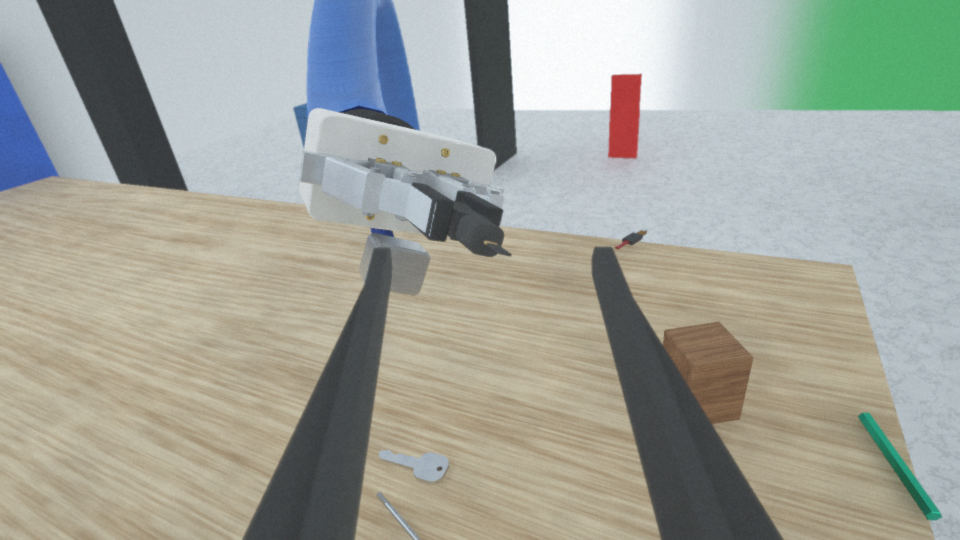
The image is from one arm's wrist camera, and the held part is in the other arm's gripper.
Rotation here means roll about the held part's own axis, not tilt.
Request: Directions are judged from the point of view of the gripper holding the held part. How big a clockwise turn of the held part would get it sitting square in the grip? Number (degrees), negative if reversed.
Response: 4
